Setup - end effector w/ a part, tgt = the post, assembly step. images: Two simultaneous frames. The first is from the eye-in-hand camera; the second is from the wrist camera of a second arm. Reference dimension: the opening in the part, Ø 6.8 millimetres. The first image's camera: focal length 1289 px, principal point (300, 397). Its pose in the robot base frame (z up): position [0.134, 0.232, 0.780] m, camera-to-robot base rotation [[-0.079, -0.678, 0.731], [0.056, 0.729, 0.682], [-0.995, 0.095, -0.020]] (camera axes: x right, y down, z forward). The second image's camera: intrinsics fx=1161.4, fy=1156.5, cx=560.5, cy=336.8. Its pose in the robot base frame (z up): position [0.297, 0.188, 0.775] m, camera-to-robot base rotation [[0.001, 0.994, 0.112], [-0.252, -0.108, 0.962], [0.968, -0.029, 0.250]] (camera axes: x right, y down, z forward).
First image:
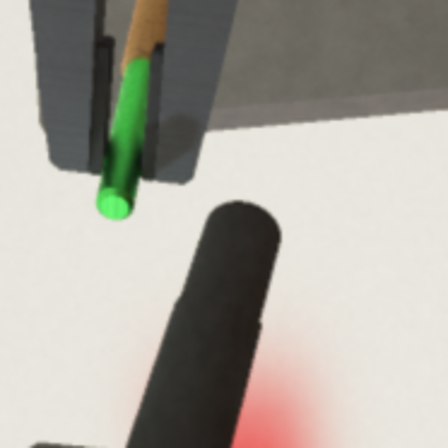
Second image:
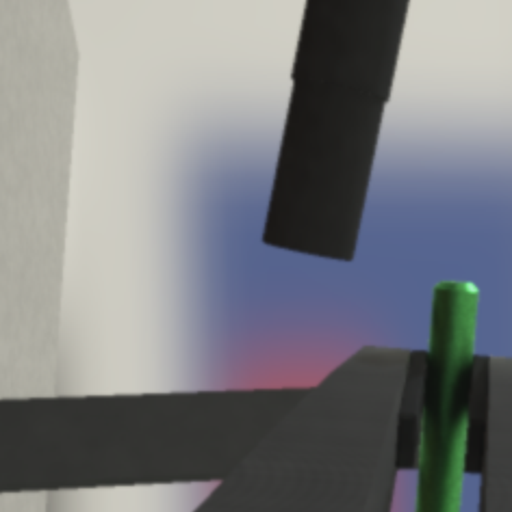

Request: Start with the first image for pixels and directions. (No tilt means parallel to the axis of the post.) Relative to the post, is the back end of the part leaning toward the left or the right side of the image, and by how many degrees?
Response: Toward the left side, 7 degrees
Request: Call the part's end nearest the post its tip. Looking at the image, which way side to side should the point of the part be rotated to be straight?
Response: Left
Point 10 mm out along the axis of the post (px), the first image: (106, 245)
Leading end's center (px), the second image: (307, 252)
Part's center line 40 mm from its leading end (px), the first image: (193, 399)
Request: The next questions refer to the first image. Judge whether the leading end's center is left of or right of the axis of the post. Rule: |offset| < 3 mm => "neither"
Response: Right
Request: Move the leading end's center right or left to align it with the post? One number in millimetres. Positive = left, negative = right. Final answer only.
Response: 20.9
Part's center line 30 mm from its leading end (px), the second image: (350, 38)
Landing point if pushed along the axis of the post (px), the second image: (306, 269)
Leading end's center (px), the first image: (243, 232)
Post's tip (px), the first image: (114, 207)
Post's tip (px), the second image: (456, 282)
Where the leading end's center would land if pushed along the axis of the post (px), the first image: (243, 223)
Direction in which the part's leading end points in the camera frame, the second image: [-0.21, 0.97, 0.07]
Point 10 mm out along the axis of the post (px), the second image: (462, 211)
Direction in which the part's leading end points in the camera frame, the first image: [0.14, -0.67, 0.73]
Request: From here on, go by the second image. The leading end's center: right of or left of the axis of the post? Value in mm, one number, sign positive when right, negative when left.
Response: -20.8
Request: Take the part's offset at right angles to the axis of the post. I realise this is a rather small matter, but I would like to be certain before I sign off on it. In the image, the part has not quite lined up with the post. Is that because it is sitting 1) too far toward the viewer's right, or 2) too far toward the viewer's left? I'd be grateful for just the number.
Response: 2
